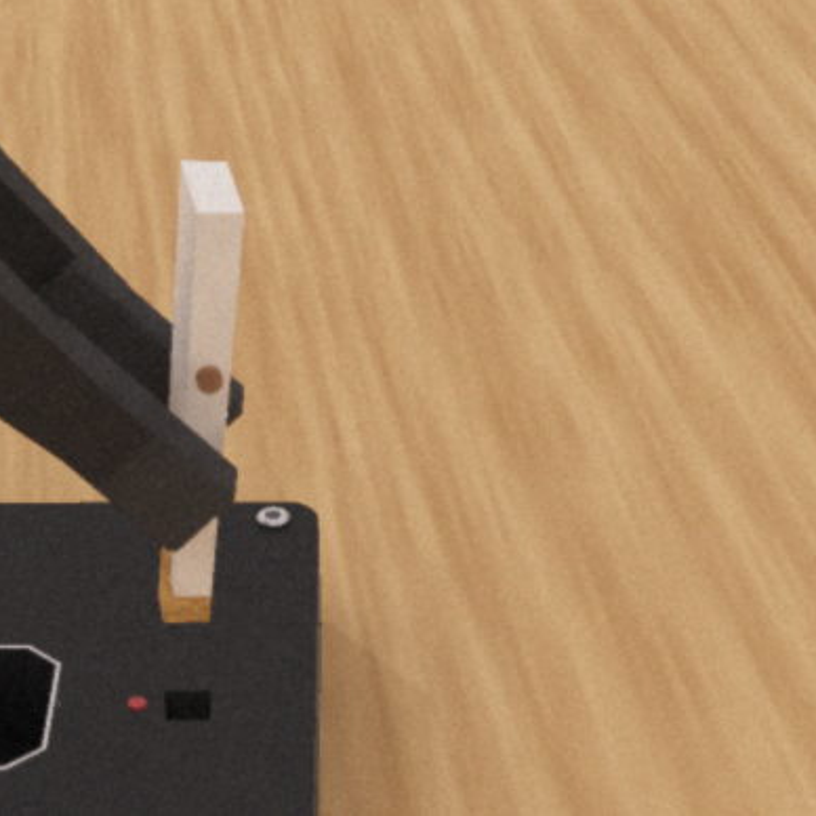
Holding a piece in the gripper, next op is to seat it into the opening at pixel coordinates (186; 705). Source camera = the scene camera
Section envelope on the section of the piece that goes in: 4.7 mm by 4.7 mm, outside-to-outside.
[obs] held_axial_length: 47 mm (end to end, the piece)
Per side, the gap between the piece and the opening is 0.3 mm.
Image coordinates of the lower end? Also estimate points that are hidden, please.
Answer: (183, 610)

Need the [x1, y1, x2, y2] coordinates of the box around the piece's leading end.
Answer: [158, 597, 209, 622]

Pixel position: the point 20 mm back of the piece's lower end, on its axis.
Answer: (195, 437)

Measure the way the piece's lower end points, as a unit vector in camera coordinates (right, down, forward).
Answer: [-0.06, 0.92, 0.40]

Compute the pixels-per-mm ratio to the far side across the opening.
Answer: 5.6

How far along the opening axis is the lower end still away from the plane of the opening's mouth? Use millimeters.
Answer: 18 mm

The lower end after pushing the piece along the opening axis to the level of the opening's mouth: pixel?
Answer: (190, 750)

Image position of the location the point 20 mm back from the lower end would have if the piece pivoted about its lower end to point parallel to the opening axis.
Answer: (175, 441)

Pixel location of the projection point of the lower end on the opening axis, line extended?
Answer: (179, 567)

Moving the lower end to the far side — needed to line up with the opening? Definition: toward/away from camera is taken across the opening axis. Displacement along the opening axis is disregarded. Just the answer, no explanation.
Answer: Yes

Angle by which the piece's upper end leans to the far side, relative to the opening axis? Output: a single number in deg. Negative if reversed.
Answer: 3

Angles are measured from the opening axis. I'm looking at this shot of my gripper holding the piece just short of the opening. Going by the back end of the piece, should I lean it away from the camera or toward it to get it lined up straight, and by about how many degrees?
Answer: Toward the camera, 3°

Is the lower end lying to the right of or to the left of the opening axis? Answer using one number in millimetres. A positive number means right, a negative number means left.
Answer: 0

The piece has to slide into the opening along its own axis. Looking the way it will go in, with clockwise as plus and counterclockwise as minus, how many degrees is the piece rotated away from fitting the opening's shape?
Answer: -10°
